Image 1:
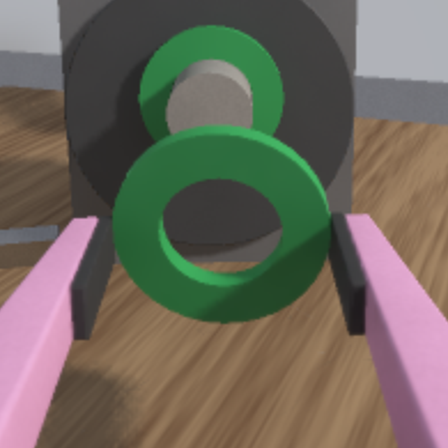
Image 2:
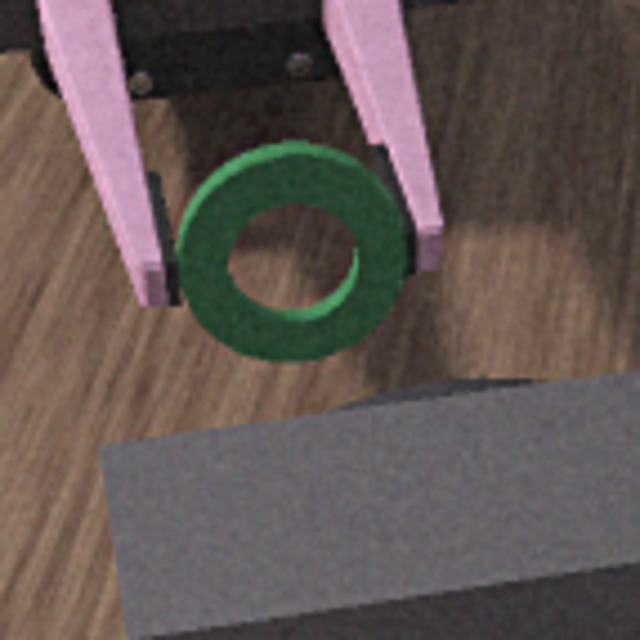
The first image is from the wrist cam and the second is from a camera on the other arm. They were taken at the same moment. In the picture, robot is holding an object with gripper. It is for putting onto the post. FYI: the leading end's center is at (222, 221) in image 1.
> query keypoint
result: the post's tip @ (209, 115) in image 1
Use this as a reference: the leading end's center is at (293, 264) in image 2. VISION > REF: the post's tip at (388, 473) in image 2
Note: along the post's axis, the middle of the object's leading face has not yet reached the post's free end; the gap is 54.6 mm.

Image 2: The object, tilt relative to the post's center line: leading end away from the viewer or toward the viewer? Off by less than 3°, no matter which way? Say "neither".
Toward
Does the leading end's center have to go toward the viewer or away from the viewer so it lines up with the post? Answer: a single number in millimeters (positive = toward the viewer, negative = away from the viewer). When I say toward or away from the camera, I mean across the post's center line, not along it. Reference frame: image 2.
4
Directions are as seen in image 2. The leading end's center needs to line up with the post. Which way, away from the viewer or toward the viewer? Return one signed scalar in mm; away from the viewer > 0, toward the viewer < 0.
-4
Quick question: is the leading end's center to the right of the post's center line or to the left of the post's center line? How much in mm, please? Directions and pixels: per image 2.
Left, 5 mm
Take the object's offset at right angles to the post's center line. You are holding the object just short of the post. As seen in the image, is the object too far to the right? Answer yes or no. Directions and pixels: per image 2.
No
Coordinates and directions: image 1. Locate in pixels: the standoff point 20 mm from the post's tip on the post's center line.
(207, 139)
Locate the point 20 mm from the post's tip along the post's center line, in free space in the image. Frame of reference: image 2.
(359, 379)
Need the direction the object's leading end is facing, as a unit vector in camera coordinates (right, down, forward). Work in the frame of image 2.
[0.13, 0.69, -0.71]
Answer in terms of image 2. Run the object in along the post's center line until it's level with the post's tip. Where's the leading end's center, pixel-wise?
(361, 501)
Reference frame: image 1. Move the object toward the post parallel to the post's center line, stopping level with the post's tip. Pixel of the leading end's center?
(225, 133)
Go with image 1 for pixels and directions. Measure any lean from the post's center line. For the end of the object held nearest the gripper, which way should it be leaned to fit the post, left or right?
right
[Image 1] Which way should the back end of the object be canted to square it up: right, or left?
It should be canted right.
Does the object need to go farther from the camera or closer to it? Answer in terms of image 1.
Closer to the camera, by 4 mm.
